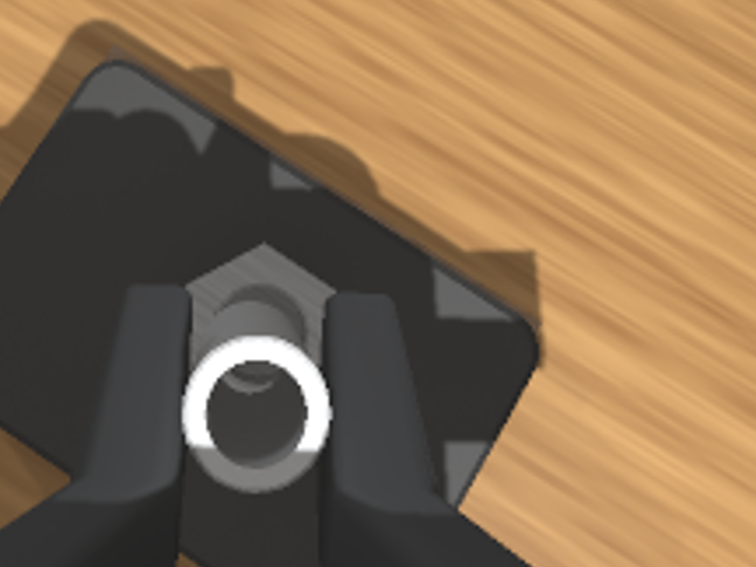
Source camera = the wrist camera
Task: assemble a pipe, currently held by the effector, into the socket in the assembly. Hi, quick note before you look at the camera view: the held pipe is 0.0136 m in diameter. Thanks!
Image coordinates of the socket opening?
[260, 335]
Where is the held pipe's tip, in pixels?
[250, 355]
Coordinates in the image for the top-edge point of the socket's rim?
[260, 287]
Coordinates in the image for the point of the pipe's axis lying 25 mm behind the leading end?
[252, 375]
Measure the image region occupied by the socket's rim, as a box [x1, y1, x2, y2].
[213, 287, 306, 384]
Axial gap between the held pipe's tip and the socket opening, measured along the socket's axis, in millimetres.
Hard to tell when looking along the axis: roughly 16 to 39 mm. A side view would help.
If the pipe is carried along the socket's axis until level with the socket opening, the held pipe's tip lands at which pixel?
[248, 339]
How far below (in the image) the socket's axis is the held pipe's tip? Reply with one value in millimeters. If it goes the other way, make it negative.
0.6
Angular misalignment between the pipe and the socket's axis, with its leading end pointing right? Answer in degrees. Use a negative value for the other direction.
0.0
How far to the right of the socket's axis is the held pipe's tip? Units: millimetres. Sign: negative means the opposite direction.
-1.7
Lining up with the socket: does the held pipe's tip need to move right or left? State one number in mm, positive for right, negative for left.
1.7
